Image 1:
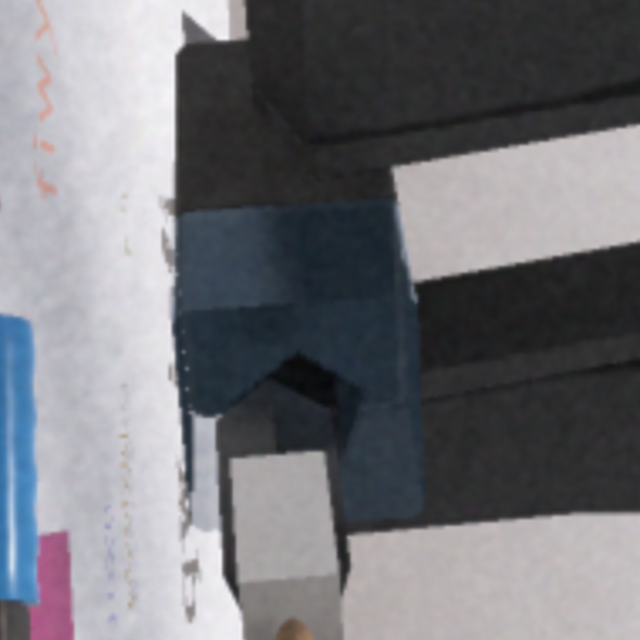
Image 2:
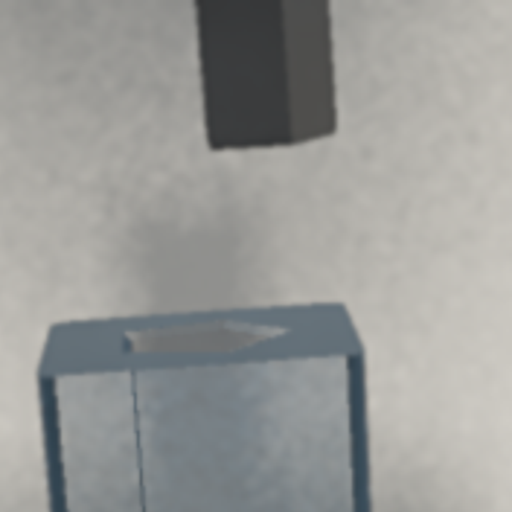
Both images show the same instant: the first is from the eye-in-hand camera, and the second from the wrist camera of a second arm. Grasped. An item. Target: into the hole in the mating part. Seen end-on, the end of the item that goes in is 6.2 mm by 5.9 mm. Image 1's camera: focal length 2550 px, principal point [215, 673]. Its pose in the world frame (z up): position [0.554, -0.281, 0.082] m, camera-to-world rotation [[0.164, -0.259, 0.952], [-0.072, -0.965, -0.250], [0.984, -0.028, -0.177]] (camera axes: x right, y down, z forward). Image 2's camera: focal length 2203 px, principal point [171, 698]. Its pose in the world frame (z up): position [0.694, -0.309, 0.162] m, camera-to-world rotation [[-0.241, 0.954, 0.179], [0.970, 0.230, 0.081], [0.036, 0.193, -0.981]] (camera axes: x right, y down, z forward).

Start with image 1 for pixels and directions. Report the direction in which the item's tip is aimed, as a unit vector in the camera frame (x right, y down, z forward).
[-0.03, -0.56, 0.83]

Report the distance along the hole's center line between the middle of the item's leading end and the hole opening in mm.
8.2 mm

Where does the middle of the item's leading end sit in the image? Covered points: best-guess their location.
[273, 429]

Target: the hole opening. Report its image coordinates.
[301, 417]

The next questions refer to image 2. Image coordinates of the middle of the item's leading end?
[265, 141]

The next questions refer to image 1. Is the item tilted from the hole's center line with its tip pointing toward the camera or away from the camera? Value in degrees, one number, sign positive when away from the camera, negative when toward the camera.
-1

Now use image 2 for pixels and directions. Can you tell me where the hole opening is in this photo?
[198, 337]

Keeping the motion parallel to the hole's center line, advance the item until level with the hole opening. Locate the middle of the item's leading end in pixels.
[275, 325]

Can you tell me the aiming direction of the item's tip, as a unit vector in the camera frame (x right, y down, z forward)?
[0.09, 0.93, 0.35]

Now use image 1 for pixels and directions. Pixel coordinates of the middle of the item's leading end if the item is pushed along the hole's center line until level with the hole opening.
[269, 362]

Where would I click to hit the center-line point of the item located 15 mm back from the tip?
[287, 578]

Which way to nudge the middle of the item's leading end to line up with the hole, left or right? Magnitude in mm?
Right, 1.5 mm

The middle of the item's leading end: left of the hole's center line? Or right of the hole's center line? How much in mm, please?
Left, 1.5 mm

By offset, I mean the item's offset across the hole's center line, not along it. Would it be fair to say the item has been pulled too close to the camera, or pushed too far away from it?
pulled

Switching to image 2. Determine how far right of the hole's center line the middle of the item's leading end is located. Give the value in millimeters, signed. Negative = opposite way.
3.5
